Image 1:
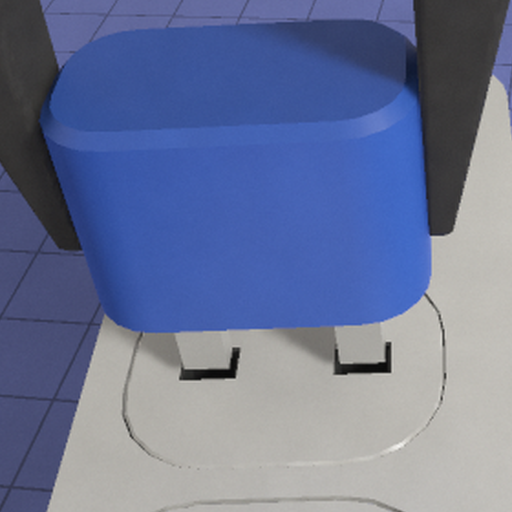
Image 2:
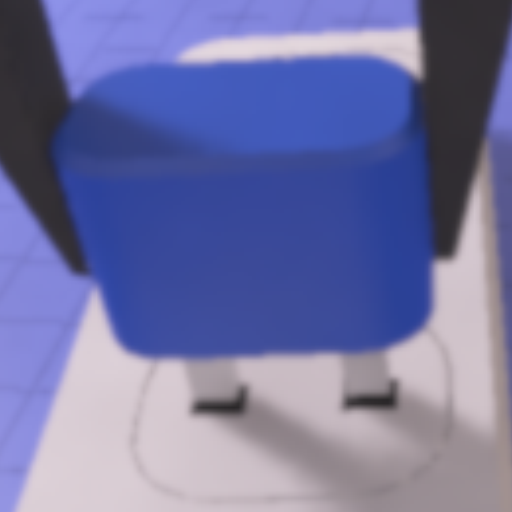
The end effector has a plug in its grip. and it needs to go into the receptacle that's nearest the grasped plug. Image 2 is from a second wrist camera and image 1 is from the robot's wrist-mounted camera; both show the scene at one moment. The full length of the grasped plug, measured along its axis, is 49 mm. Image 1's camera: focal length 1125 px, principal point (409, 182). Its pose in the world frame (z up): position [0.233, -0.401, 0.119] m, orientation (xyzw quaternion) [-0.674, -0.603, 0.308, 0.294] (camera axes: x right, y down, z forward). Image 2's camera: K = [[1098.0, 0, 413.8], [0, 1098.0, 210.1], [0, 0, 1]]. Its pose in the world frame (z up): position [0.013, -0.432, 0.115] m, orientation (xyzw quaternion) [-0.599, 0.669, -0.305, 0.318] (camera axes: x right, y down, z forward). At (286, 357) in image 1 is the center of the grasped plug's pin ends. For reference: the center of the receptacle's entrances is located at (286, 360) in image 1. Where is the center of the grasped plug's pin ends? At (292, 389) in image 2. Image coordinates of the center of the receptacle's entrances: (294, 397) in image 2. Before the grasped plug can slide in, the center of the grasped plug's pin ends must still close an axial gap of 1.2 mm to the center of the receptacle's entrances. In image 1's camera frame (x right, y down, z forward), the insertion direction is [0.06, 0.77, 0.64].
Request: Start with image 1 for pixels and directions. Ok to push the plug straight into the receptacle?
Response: Yes. It's lined up and straight, so push it straight in.
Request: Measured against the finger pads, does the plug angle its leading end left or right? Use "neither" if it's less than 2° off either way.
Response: neither
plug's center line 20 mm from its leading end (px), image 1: (266, 255)
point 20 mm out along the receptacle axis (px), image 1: (266, 259)
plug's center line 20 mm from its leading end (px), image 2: (273, 286)
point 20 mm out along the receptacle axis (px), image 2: (275, 295)
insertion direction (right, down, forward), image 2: [0.06, 0.79, 0.61]
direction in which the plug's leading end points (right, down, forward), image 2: [0.06, 0.79, 0.61]
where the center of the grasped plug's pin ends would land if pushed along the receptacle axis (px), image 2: (293, 395)
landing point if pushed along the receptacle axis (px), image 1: (287, 363)
